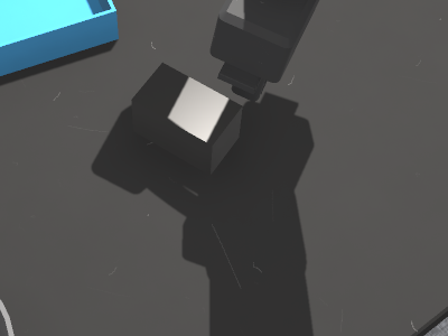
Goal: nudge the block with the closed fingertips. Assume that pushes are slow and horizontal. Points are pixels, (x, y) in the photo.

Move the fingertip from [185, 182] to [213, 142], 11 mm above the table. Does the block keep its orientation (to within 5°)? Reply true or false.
false
